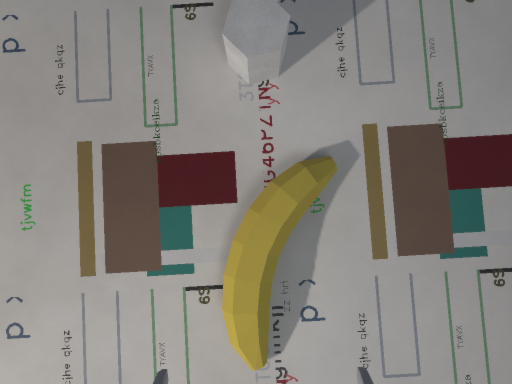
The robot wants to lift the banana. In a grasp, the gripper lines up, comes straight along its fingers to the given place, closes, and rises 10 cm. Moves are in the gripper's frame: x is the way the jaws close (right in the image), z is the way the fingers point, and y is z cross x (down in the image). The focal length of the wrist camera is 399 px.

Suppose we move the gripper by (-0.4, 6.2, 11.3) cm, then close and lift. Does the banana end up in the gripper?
Yes.

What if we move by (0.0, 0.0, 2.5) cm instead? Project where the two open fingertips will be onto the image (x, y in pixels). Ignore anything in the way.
(181, 322) and (341, 320)
